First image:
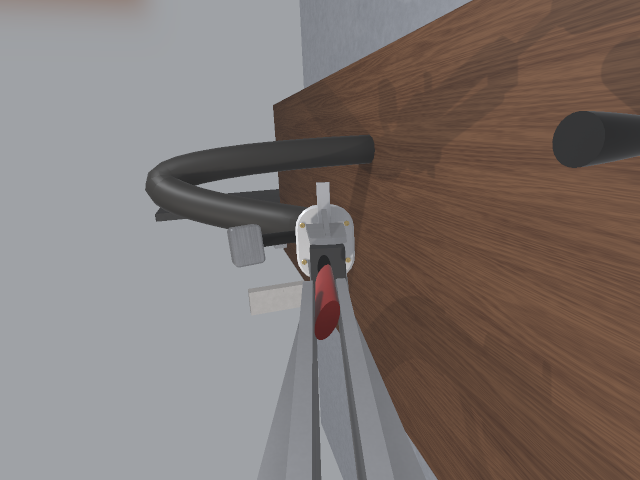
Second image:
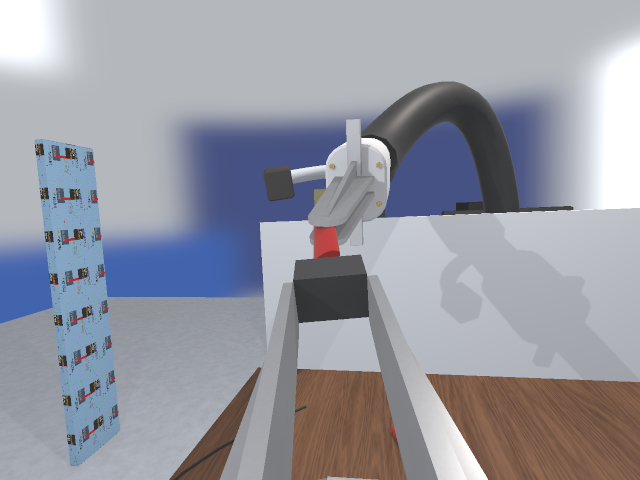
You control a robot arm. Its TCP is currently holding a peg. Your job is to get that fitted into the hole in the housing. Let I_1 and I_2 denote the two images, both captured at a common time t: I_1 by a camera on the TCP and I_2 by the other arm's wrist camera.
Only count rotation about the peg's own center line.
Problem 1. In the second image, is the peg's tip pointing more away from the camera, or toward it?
Toward

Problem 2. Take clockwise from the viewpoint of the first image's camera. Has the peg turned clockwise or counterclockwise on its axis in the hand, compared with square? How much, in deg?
Clockwise, 27.5 deg

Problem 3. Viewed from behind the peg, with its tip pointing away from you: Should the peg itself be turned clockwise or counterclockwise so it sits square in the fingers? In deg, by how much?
Counterclockwise, 27.5 deg
